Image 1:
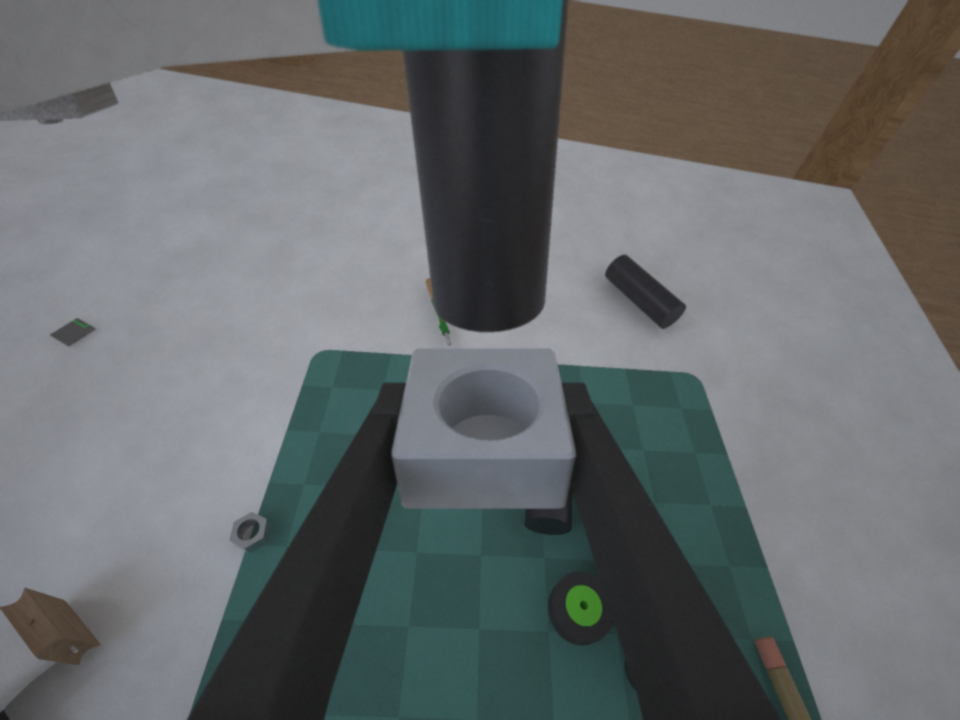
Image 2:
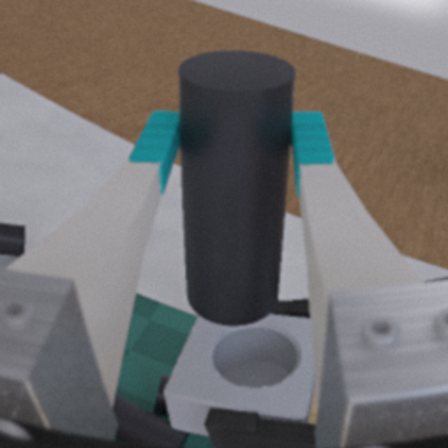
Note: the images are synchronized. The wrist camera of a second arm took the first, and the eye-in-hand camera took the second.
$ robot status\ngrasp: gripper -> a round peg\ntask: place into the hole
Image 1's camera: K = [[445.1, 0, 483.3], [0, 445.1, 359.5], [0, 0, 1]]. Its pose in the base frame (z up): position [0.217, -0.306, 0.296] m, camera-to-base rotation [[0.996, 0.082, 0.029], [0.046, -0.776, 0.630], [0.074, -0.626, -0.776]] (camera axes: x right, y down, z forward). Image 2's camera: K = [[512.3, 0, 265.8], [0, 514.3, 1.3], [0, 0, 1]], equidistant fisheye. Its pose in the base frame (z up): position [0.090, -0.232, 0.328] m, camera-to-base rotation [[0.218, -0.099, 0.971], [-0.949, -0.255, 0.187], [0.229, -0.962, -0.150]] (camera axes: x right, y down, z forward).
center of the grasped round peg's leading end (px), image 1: (489, 298)
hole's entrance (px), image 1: (489, 398)
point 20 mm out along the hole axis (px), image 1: (489, 344)
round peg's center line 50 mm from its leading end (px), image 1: (484, 79)
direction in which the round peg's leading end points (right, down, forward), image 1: [0.03, 0.75, 0.66]
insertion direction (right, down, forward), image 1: [0.00, 0.78, 0.62]
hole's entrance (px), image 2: (255, 353)
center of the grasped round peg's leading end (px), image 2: (232, 293)
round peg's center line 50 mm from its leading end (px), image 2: (234, 165)
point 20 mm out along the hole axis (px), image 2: (254, 316)
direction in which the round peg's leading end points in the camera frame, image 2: [-0.04, 0.97, 0.22]
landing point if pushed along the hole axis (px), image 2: (235, 351)
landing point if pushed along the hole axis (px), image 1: (488, 383)

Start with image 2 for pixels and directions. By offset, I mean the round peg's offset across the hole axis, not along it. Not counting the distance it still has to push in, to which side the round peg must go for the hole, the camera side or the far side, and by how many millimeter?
To the camera side, 1.6 mm.

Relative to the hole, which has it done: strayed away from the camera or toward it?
away

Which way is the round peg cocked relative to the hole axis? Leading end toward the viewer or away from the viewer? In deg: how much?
away, 2°

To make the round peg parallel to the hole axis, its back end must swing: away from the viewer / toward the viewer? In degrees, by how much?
away, 2°

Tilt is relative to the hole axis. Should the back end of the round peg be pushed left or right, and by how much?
Left, 2°

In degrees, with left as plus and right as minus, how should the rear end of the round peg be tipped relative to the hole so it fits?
+2°
